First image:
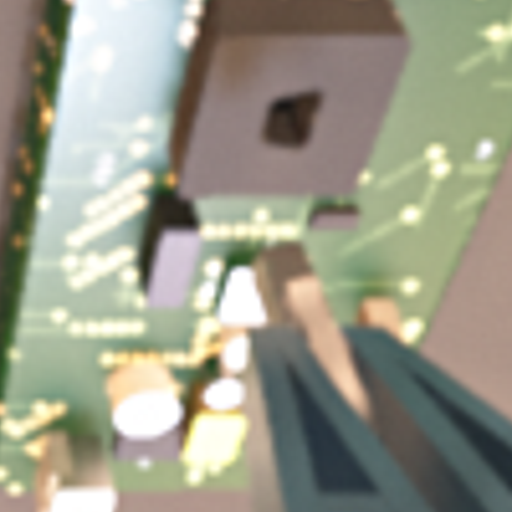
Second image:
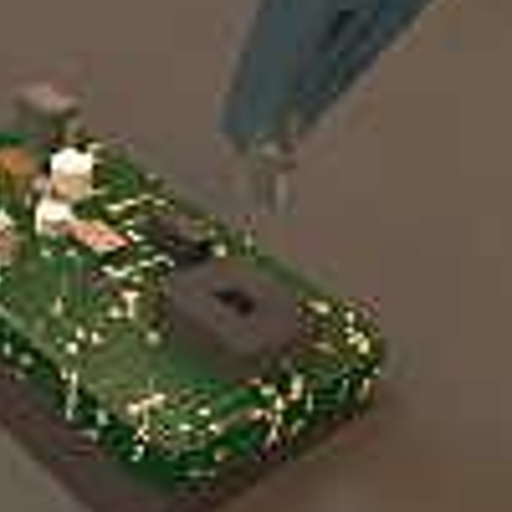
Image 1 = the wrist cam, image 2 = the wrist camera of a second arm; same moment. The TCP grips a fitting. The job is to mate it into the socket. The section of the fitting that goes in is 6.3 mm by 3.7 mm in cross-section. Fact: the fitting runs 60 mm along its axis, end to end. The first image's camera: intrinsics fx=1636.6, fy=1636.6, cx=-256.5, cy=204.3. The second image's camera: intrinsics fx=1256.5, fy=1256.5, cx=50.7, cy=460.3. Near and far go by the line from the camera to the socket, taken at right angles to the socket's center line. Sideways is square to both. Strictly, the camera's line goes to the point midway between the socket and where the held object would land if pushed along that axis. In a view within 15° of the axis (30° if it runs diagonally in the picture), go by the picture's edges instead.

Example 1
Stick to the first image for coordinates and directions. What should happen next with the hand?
Swing the fitting's tail end 3° to the left and 5° toward the viewer, pivoting on its leading end. Move the fitting 5.3 mm to the right and 1.1 mm toward the viewer. Then slide it straight in.
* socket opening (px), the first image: (290, 120)
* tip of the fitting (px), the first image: (272, 262)
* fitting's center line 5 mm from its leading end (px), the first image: (290, 308)
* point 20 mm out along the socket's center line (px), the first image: (349, 283)
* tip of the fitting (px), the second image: (264, 194)
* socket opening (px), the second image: (240, 300)
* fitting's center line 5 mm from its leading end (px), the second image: (268, 162)
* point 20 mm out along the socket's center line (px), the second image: (267, 177)
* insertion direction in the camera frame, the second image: [-0.08, 0.74, 0.67]
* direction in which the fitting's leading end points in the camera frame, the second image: [0.02, 0.74, 0.68]
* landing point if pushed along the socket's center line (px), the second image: (245, 281)
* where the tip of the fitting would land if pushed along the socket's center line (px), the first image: (235, 147)
